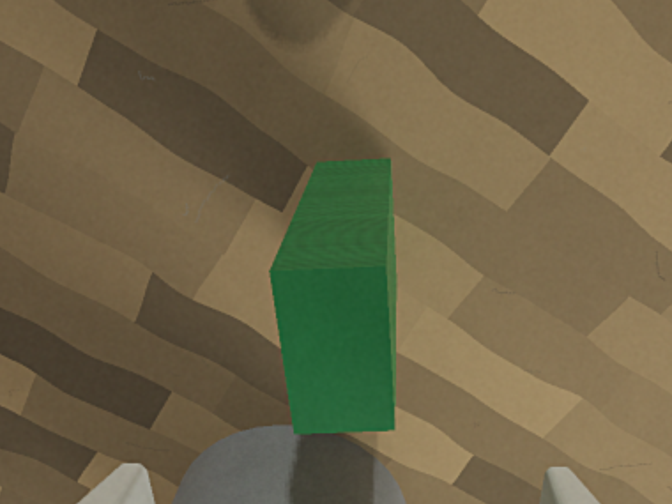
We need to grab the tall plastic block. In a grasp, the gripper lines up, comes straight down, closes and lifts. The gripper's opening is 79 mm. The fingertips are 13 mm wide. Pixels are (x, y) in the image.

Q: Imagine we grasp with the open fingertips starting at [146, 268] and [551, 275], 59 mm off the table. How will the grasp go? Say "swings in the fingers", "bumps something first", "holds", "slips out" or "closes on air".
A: holds
